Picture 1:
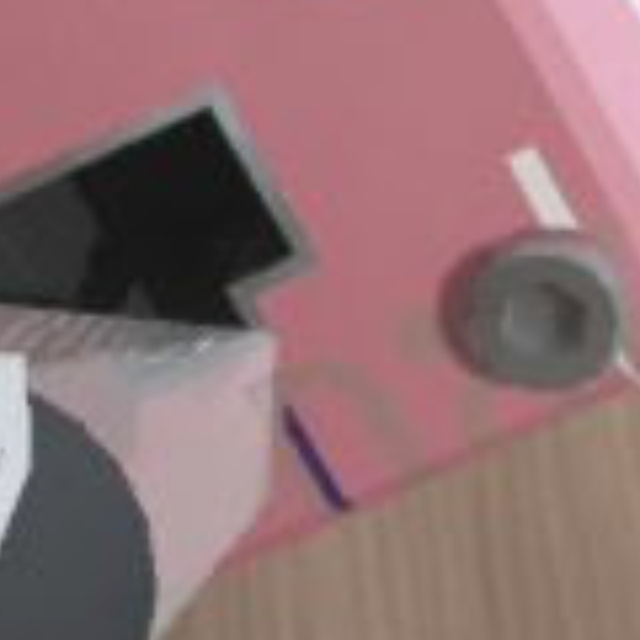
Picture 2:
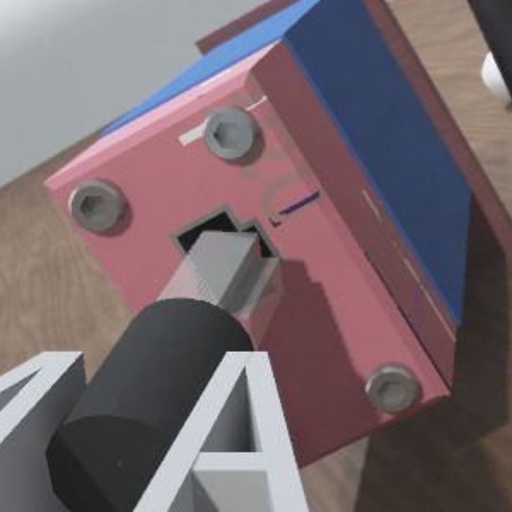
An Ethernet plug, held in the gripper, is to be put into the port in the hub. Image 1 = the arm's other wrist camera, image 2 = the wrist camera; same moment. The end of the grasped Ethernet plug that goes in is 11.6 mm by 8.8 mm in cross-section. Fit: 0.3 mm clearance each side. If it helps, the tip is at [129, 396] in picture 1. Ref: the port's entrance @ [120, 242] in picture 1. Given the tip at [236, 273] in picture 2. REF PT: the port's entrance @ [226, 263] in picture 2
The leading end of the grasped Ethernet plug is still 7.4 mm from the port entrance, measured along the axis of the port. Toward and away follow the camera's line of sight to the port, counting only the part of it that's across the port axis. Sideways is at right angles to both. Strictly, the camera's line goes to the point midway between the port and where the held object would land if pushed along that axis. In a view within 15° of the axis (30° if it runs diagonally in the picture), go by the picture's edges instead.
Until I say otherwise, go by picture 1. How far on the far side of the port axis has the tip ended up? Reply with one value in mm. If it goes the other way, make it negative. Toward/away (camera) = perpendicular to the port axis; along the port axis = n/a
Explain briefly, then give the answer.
Picture 1: tip at [129, 396], port at [120, 242]
Picture 2: tip at [236, 273], port at [226, 263]
Let g be the gap along the axis, d the offset away from picture 1's camera, and s the offset to the right in picture 1
s ≈ 3.0 mm
In picture 1 it looks 5.1 mm out along the axis: 0.45 g + 0.89 d - 0.02 s = 5.1
In picture 2 it looks 0.4 mm out along the axis: 0.45 g - 0.13 d - 0.88 s = 0.4
Solving: g = 7.4 mm, d = 2.1 mm
Answer: 2.1
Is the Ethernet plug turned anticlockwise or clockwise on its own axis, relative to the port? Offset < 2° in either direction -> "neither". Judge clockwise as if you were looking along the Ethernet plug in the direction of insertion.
clockwise
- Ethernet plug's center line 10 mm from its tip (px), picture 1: [29, 501]
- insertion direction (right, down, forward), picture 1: [0.00, -0.24, 0.97]
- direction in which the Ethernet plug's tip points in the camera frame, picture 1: [0.14, -0.16, 0.98]
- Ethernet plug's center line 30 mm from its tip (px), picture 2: [137, 446]
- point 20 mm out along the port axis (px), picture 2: [180, 337]
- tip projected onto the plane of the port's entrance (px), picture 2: [250, 249]
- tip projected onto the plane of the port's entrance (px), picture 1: [168, 314]
